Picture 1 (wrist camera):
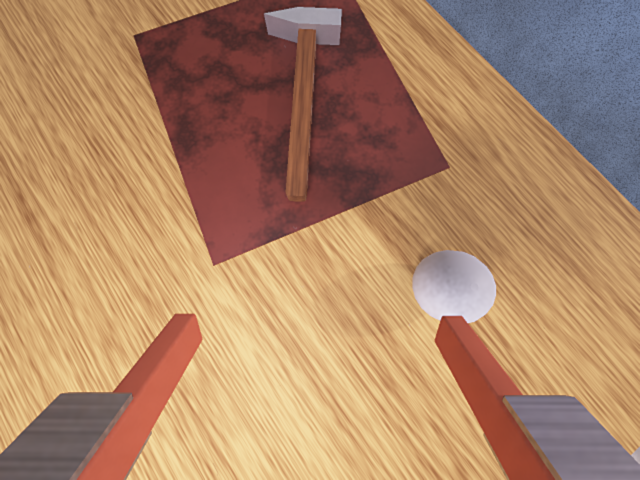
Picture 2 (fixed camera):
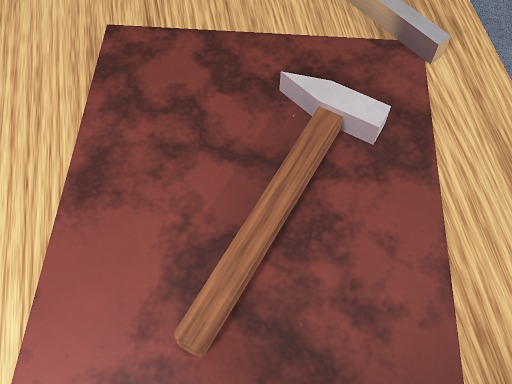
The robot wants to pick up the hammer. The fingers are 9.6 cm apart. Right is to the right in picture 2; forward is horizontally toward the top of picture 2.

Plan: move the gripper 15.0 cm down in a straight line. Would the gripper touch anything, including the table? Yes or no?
No
